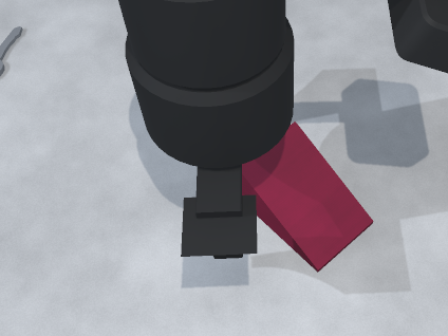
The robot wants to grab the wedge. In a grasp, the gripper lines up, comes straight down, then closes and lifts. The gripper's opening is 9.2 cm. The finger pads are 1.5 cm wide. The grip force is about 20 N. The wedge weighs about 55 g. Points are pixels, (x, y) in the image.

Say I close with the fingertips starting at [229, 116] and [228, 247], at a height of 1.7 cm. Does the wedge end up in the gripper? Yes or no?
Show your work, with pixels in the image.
Way in: clear.
The fingers overlap it by 1.9 cm from their tips.
They meet a corner or a slope.
That's too steep for friction to hold.
Answer: No
